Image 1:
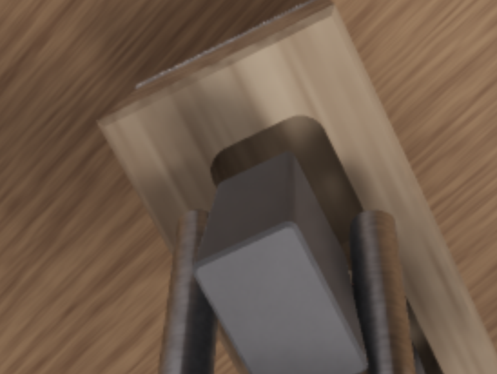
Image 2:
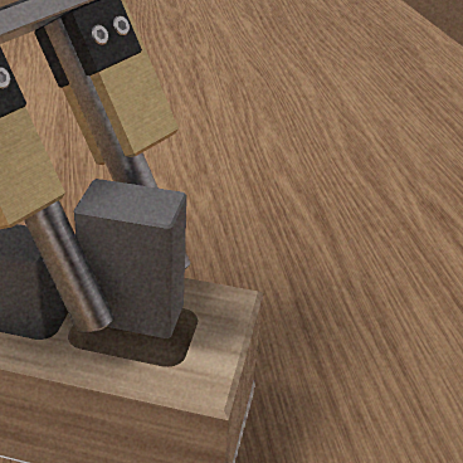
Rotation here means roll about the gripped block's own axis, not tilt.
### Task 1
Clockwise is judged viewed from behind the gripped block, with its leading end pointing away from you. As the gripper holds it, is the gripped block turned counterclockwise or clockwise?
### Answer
counterclockwise

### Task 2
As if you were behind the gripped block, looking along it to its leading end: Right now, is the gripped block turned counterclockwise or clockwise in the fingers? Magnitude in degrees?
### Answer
26° counterclockwise

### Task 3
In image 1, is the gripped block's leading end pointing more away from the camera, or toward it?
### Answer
away

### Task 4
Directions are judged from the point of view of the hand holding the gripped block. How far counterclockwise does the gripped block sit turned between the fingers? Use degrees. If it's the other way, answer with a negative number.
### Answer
26

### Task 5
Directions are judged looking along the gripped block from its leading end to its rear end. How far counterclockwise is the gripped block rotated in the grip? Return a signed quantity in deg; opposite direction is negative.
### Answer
-26
